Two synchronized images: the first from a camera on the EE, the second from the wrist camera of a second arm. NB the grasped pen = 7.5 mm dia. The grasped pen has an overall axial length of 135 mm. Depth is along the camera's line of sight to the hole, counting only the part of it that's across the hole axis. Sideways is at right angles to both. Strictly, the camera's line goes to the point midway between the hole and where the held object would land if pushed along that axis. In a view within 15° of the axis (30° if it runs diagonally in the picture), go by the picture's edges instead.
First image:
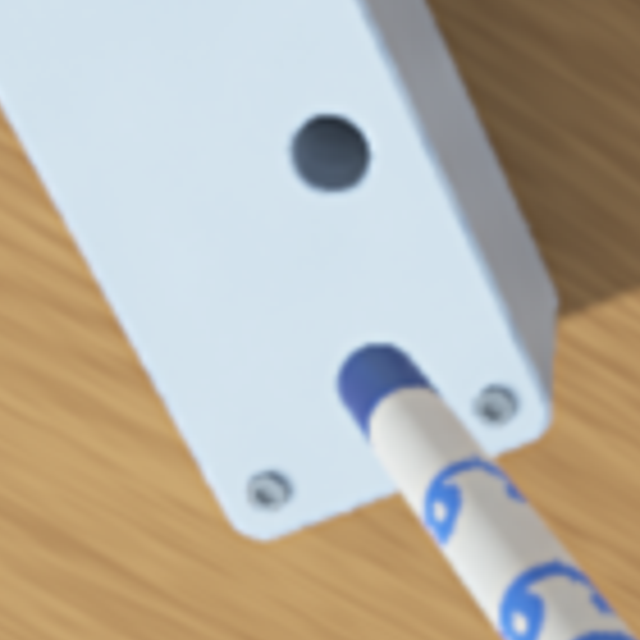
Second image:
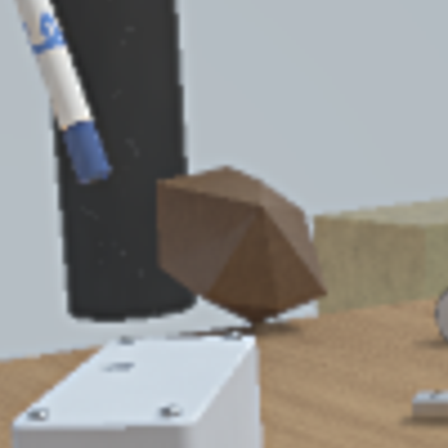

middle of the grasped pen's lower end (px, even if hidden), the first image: (375, 379)
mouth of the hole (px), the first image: (331, 154)
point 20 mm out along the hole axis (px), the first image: (312, 214)
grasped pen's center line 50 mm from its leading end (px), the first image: (535, 594)
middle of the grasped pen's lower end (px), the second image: (95, 179)
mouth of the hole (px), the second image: (115, 366)
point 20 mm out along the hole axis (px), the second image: (108, 281)
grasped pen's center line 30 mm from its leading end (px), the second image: (52, 57)
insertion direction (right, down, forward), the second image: [0.09, 0.98, 0.19]
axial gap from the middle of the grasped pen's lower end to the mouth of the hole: 43 mm
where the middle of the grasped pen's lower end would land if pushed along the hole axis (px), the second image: (109, 359)
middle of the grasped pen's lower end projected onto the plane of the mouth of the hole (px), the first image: (407, 230)
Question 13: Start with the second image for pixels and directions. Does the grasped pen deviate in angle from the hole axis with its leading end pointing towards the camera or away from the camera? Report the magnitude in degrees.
towards, 9 deg
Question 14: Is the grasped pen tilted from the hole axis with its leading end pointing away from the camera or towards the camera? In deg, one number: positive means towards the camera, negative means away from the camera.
9
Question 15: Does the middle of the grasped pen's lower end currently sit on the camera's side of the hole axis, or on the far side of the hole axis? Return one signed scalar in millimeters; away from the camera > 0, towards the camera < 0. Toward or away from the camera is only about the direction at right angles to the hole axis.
10
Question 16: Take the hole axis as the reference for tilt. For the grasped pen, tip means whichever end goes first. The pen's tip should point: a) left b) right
a
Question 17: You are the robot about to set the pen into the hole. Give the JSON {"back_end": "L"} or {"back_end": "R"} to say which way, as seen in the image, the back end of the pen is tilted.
{"back_end": "L"}
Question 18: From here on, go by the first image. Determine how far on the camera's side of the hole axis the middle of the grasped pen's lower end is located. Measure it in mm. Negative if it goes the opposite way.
-5
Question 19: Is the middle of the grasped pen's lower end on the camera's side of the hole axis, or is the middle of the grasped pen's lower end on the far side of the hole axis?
far side
